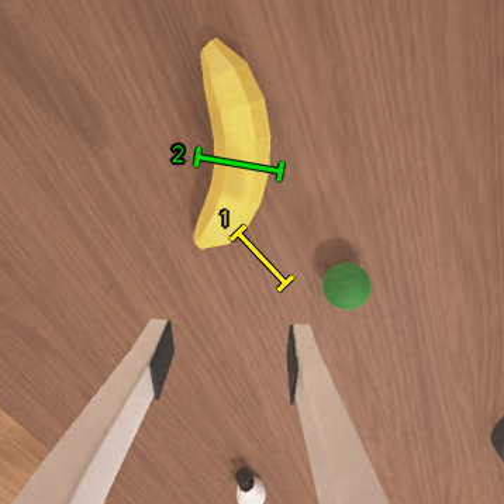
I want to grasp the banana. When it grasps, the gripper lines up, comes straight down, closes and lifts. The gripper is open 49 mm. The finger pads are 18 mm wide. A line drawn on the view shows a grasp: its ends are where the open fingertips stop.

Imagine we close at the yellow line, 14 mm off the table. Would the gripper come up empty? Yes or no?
Yes
